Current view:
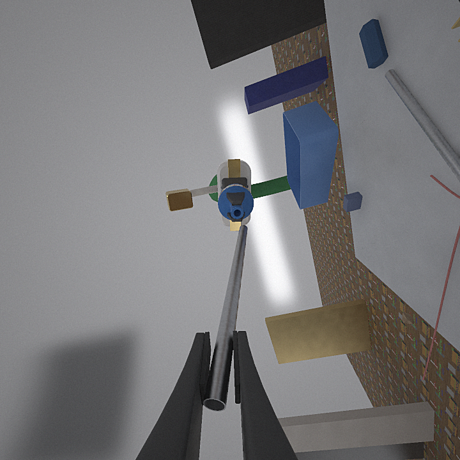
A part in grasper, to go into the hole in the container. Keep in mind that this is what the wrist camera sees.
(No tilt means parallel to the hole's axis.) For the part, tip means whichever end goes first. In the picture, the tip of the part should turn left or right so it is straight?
left
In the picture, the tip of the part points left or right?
right
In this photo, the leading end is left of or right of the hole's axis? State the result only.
right
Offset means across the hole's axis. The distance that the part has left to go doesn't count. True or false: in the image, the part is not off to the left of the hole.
True
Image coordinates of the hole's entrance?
(237, 213)
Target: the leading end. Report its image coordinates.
(243, 228)
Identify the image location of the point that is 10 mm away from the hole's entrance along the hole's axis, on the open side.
(237, 215)
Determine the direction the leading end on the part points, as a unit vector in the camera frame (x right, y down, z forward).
[0.13, -0.43, 0.89]
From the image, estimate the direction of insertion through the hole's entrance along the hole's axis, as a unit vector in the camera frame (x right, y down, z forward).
[-0.02, -0.42, 0.91]
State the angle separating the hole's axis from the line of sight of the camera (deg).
20
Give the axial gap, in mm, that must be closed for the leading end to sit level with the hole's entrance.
Unclear from this far: roughly 38 to 66 mm. A closer look would settle it.
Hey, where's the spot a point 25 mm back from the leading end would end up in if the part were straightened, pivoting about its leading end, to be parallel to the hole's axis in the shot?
(245, 239)
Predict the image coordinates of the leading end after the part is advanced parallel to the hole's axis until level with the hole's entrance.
(240, 213)
